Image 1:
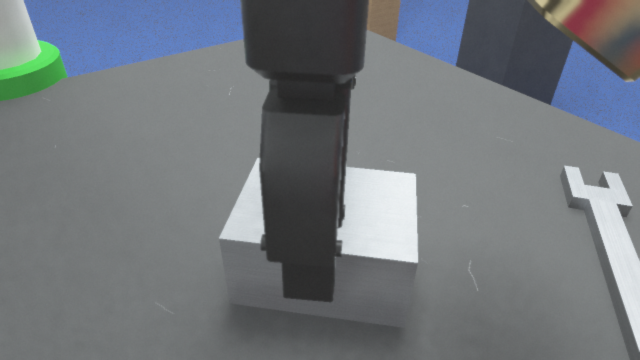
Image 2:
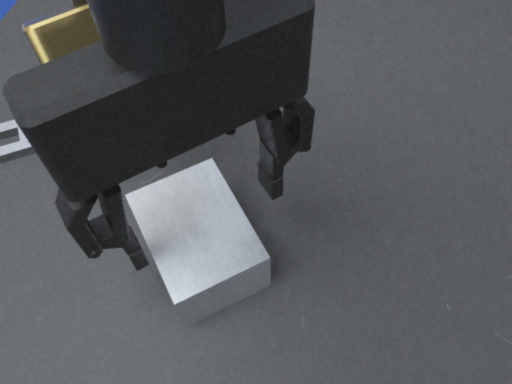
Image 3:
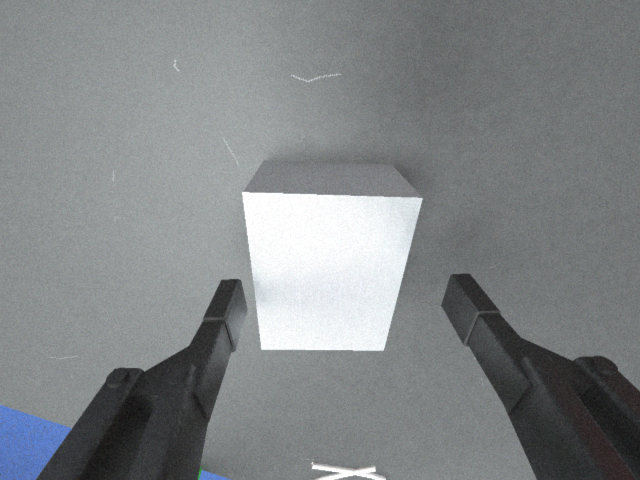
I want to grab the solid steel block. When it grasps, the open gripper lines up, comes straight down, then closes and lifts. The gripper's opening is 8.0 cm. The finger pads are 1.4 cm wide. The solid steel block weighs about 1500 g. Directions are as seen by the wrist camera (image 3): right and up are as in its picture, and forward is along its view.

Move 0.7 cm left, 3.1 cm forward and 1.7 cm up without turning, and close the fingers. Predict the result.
It's held firmly, and lifts cleanly.

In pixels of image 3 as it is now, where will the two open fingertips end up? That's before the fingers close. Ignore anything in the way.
(248, 250) and (403, 246)

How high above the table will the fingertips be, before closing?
0.7 cm

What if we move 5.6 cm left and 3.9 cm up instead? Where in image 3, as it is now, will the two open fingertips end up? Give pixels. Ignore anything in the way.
(105, 197) and (305, 193)

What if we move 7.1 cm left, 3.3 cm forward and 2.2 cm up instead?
(128, 240) and (280, 237)

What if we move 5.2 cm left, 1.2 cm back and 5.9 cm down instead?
(88, 468) and (314, 462)
